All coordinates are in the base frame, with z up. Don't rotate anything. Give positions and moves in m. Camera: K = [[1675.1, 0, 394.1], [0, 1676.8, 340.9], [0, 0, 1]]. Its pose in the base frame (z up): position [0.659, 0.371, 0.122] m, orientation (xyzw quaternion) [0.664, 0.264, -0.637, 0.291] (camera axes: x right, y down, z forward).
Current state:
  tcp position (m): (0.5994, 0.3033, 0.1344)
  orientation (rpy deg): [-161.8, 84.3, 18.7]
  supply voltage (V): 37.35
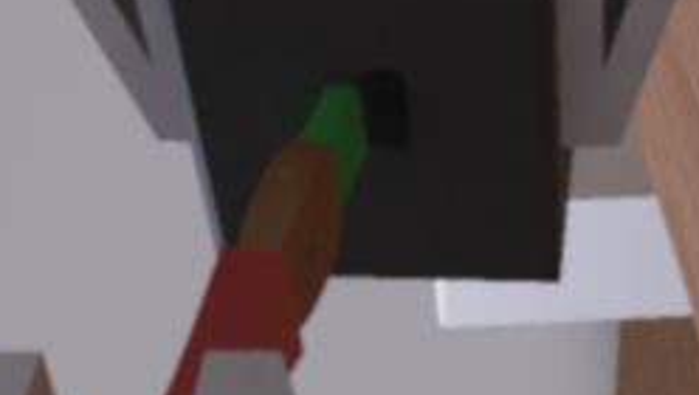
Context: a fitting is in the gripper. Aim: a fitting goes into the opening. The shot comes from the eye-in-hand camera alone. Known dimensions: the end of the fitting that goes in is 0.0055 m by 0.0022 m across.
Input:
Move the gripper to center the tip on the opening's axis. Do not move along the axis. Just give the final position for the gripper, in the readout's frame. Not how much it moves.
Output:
(0.5998, 0.3037, 0.1320)
